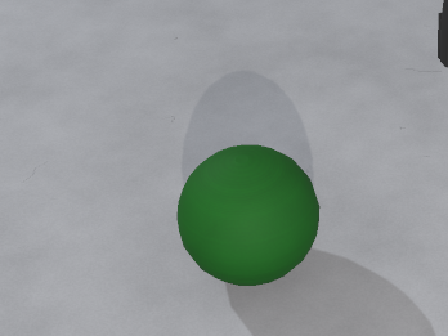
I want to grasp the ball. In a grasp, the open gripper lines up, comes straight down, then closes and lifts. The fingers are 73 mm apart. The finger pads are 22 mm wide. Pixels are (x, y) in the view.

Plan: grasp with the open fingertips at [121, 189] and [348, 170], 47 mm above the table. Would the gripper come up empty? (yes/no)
yes
